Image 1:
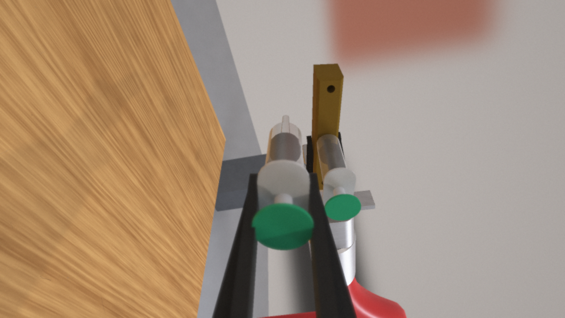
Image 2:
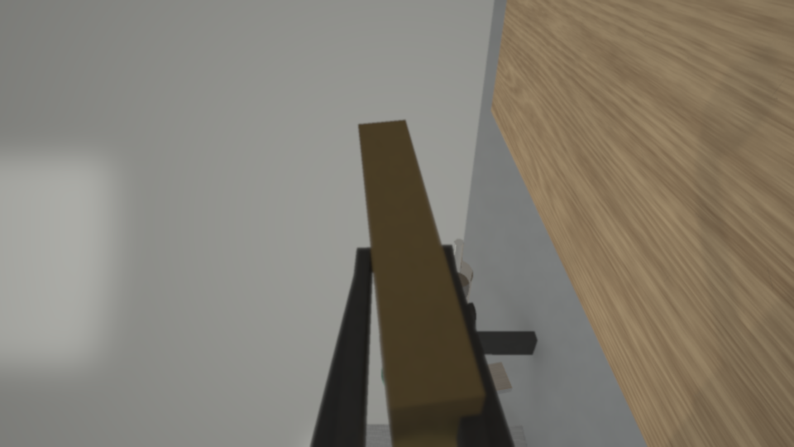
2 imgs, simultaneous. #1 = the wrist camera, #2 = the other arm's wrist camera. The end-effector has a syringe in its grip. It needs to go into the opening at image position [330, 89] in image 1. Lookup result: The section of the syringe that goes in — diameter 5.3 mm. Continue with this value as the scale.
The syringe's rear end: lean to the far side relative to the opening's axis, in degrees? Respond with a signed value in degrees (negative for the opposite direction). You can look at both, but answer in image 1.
-5
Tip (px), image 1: x=285, y=118
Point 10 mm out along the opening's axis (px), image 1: x=333, y=95
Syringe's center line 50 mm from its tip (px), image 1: x=284, y=161
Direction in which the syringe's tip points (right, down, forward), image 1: [0.02, -0.54, 0.84]
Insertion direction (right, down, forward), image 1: [0.00, -0.61, 0.79]
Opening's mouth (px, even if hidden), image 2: x=386, y=192
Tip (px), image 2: x=459, y=242
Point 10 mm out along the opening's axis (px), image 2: x=387, y=210
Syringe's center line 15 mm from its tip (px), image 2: x=456, y=261
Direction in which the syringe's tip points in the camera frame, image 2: [-0.05, -0.67, -0.74]
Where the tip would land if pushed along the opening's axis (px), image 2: x=464, y=191
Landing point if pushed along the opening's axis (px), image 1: x=285, y=97
